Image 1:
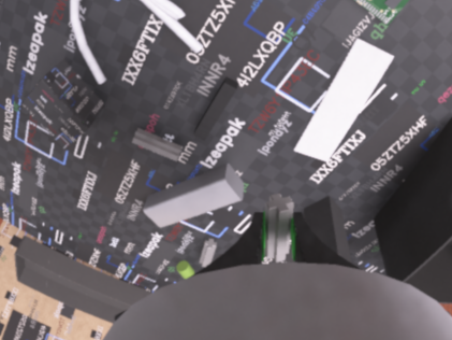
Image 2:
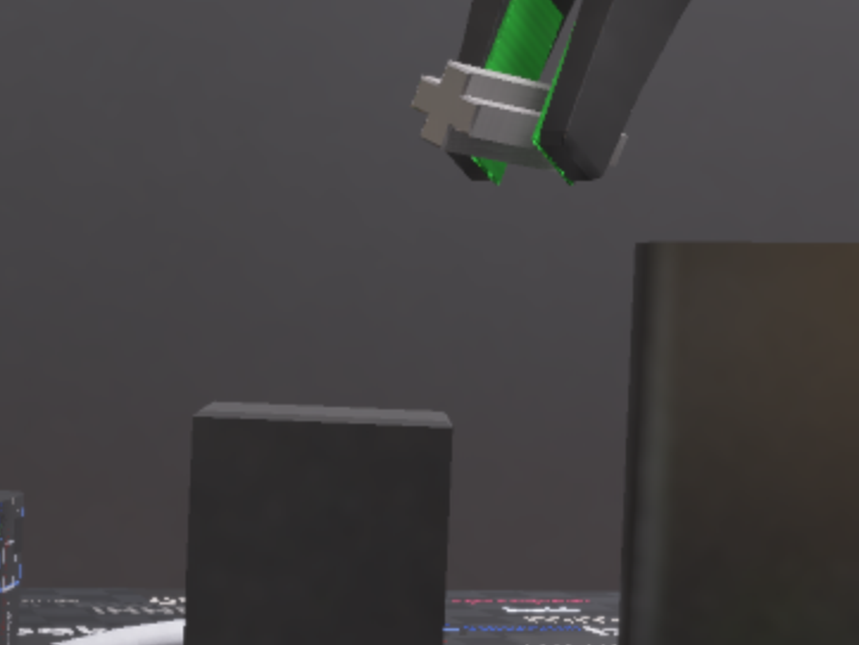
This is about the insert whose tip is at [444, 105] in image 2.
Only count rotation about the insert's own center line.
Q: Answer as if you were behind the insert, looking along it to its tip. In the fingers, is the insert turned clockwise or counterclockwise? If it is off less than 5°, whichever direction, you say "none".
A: counterclockwise
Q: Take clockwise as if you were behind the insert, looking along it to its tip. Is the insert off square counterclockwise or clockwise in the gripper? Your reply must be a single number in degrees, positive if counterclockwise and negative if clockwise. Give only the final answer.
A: +21
